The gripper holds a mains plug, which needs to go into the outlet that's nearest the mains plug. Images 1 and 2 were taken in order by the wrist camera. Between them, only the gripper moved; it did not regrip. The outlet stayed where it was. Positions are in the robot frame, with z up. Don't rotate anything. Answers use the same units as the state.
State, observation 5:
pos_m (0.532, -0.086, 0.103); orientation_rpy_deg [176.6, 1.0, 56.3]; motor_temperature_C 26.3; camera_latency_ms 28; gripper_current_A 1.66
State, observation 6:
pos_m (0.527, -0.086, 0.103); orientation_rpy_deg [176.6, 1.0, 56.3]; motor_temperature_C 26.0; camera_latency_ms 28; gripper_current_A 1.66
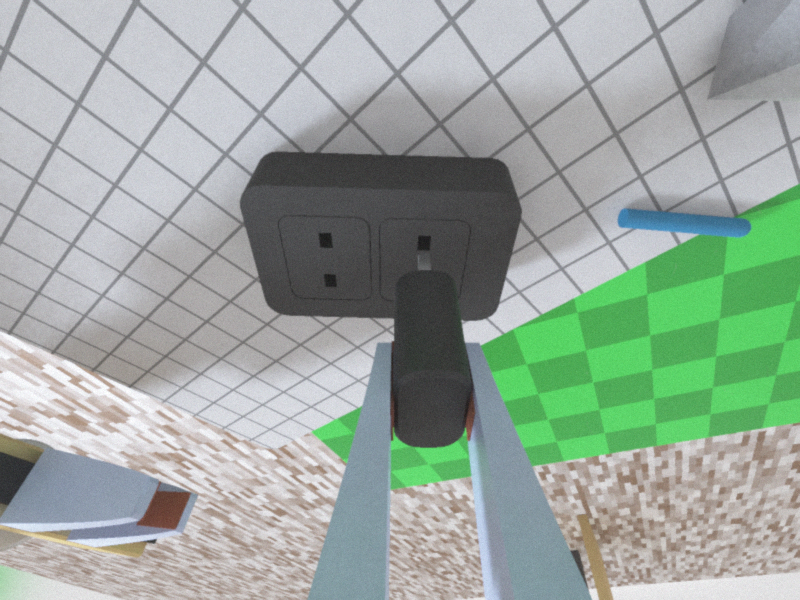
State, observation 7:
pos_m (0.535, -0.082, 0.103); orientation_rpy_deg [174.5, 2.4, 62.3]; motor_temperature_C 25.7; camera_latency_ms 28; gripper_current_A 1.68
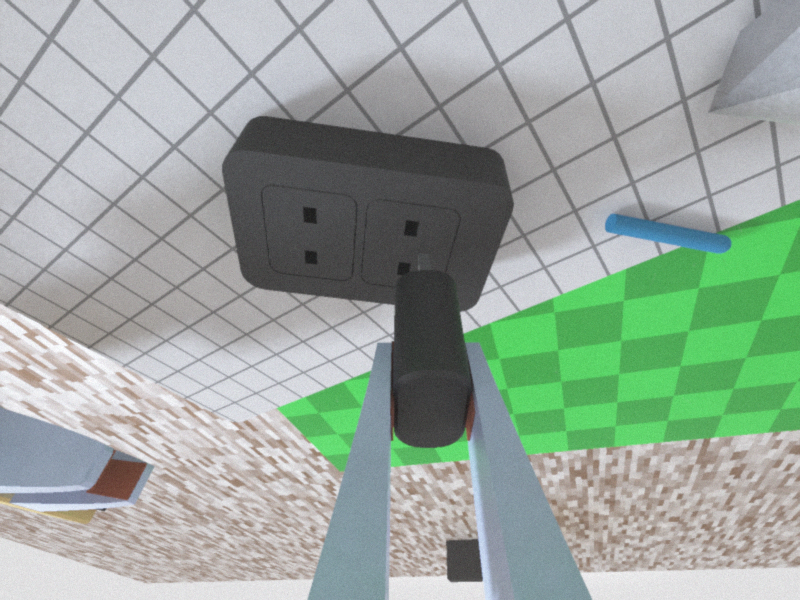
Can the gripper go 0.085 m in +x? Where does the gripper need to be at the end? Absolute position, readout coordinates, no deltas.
(0.620, -0.082, 0.103)
